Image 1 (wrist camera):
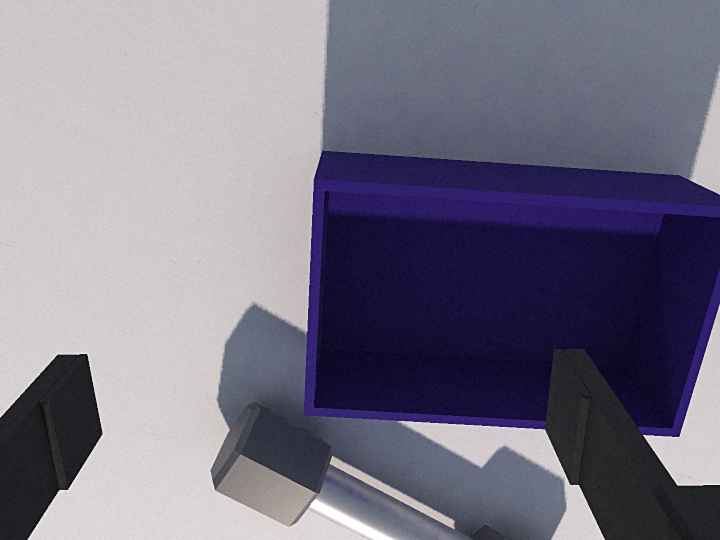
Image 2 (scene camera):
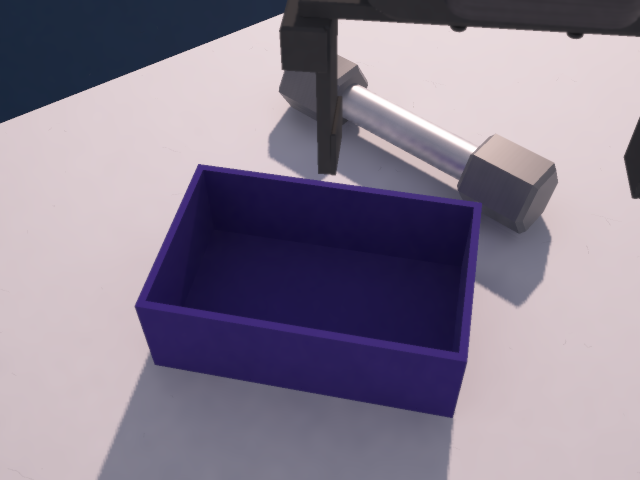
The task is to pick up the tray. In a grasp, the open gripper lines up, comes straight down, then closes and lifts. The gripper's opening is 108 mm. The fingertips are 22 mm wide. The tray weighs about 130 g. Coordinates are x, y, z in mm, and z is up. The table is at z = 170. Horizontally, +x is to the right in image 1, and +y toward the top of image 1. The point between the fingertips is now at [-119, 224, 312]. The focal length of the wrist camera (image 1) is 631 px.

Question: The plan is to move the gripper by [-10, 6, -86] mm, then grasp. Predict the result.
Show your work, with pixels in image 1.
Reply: Open fingertips: [159, 250] and [457, 246]
Their height above the table: 57 mm
Way in: clear.
Between the pads: nothing. They close 4 mm short of it.
Answer: The fingers miss it, and close on air.
